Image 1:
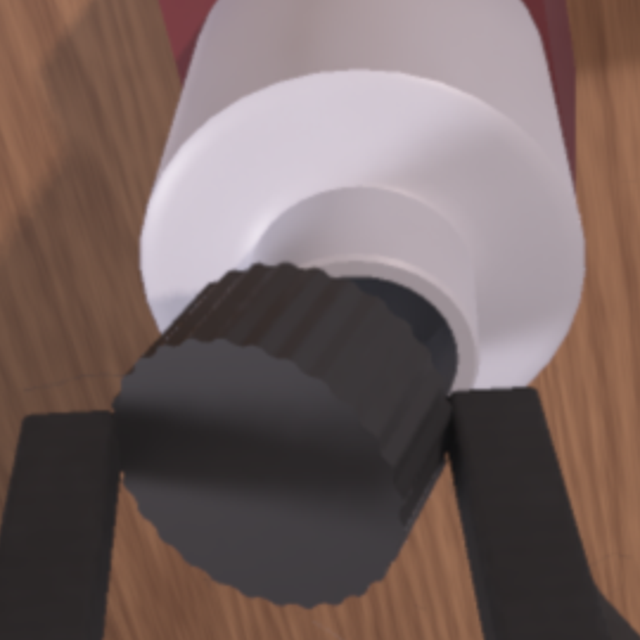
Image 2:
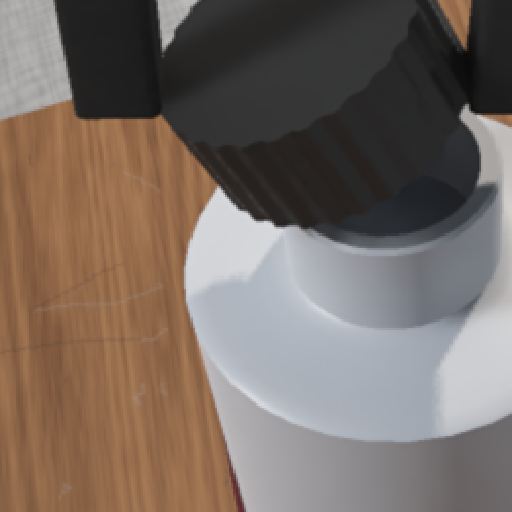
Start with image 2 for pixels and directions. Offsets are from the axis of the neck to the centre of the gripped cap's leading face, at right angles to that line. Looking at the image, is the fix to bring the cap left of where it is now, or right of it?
The fix is to bring it right.

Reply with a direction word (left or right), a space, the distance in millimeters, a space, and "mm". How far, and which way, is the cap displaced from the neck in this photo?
left 4.9 mm

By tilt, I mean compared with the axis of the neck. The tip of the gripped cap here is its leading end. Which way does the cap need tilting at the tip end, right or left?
Left

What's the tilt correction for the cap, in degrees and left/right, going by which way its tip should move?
21° left

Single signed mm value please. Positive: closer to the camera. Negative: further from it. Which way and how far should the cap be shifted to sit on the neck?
1.4

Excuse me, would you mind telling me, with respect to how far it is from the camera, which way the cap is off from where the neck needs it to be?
Too far from the camera

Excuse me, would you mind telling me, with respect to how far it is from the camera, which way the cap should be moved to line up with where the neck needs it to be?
Nearer the camera
